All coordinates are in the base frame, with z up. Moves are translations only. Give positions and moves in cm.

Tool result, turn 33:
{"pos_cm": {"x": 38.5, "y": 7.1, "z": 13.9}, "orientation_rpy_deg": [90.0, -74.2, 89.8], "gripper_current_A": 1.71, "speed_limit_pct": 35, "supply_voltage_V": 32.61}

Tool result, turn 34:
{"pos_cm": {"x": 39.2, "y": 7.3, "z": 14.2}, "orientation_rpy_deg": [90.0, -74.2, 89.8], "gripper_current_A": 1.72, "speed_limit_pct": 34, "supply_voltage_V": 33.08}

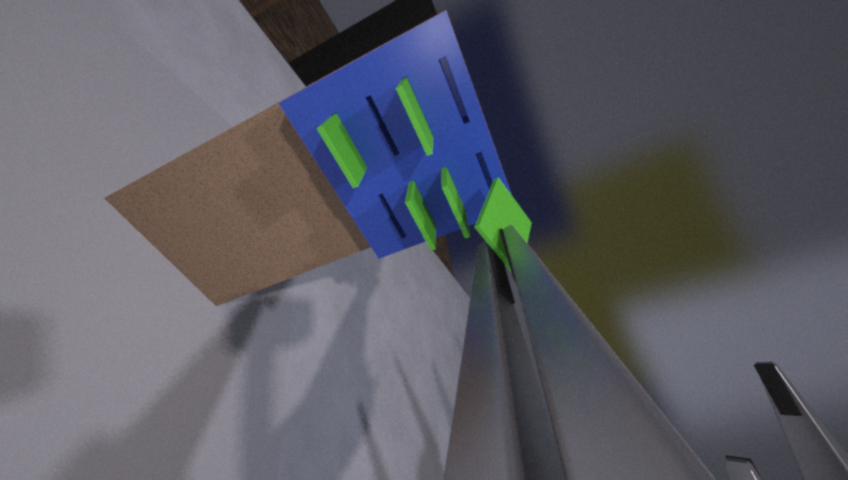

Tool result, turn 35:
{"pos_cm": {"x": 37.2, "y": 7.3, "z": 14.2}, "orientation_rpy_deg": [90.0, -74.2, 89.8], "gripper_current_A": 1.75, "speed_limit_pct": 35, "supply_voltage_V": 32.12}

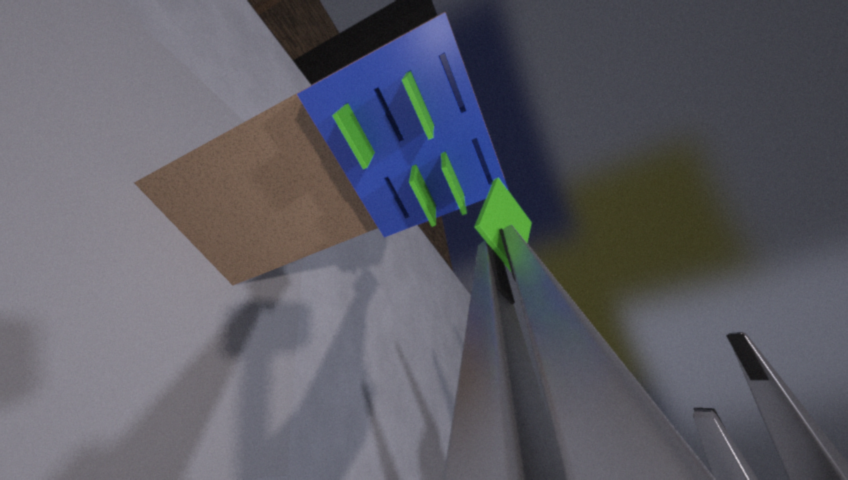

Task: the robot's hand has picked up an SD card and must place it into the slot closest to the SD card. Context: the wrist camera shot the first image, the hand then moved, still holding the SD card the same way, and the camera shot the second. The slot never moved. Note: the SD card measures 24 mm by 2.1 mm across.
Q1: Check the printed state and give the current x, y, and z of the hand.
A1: {"x": 37.2, "y": 7.3, "z": 14.2}
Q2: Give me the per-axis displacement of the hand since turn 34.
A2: {"x": -2.0, "y": 0.0, "z": 0.0}
